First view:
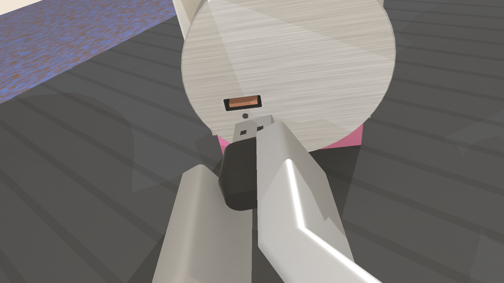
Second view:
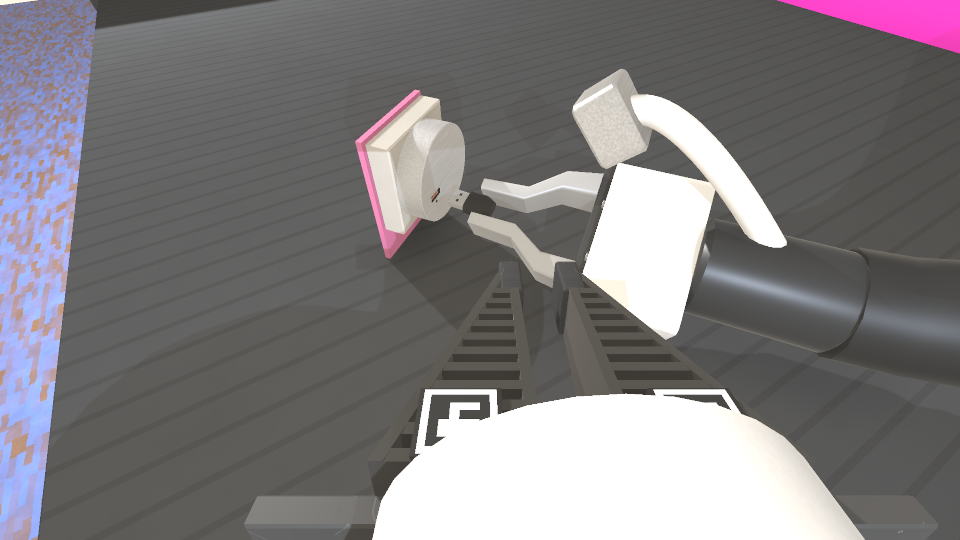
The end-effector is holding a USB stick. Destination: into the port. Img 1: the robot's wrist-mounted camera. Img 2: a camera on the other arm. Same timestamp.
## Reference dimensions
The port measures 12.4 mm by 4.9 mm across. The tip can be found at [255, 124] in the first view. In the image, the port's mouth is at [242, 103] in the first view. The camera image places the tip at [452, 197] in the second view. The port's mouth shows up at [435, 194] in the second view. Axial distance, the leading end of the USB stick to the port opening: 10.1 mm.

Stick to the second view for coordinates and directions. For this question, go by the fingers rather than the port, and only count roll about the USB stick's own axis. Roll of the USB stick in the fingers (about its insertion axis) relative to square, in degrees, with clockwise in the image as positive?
15°
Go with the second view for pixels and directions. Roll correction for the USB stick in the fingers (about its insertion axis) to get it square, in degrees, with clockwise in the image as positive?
-15°
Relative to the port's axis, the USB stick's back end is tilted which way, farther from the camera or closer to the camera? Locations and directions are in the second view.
closer
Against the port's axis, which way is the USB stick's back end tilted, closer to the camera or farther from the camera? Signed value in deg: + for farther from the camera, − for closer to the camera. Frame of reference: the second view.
-2
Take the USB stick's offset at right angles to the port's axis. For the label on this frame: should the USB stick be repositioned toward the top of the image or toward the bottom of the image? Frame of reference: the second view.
Bottom
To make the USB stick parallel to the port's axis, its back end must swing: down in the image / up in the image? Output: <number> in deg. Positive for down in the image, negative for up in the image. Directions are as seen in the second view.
-3
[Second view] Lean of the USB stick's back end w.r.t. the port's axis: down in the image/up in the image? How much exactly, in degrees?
3° down
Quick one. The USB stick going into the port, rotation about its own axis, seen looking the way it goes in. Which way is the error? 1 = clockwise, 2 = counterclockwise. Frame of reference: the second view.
2
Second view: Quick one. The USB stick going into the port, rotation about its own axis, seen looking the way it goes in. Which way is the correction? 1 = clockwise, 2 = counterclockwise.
1
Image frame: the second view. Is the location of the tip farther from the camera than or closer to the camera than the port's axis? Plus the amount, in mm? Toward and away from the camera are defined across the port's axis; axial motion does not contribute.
4.1 mm farther
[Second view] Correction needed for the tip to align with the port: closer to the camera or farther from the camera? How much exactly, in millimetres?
4.1 mm closer
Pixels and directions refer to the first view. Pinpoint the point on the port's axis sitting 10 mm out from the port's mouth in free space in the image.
[241, 121]
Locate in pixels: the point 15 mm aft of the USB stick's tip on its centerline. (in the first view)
[252, 157]
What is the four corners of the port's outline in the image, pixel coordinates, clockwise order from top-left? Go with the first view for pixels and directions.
[223, 99], [260, 94], [262, 106], [226, 111]
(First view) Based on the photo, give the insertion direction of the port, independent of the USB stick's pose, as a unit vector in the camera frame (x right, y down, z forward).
[0.00, -0.65, 0.76]
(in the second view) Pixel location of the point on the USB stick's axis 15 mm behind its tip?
[471, 203]
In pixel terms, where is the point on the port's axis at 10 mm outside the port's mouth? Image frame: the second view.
[449, 198]
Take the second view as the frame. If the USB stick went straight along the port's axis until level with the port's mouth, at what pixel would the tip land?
[438, 193]
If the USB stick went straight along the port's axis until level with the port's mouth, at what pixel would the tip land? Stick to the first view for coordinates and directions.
[255, 105]
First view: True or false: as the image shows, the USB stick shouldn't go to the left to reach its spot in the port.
False
